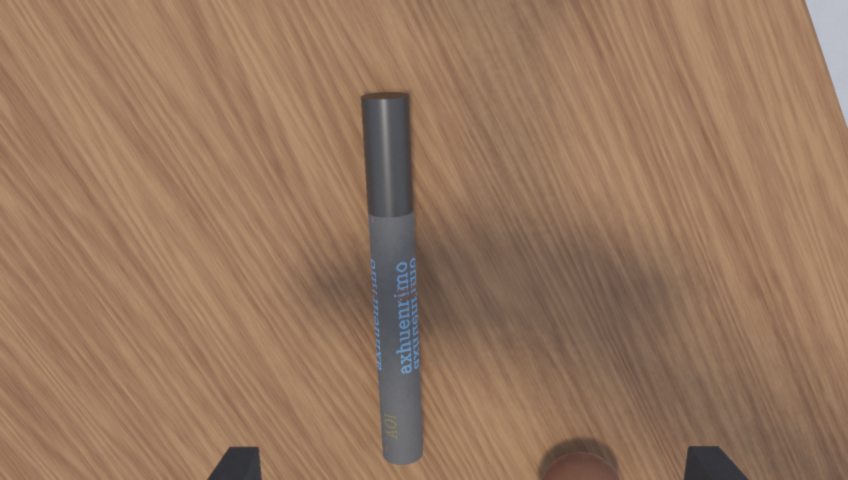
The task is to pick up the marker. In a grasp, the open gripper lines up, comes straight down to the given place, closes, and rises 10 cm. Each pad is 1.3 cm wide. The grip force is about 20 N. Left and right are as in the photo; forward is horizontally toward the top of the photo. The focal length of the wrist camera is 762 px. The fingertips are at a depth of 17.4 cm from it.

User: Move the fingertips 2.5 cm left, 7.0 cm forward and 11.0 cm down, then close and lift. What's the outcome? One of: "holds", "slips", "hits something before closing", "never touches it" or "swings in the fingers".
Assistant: holds

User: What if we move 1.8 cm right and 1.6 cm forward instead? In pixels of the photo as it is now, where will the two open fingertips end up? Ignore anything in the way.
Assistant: (335, 408) and (773, 407)

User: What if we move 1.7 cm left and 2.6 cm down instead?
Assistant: (215, 406) and (588, 405)

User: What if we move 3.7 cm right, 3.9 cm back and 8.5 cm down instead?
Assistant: (424, 411) and (700, 411)

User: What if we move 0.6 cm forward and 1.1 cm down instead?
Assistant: (268, 418) and (673, 418)

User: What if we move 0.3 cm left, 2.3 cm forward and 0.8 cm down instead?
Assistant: (249, 362) and (674, 362)

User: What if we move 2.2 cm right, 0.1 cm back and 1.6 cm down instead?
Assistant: (364, 432) and (755, 431)

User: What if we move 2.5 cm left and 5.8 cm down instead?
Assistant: (217, 347) and (540, 347)
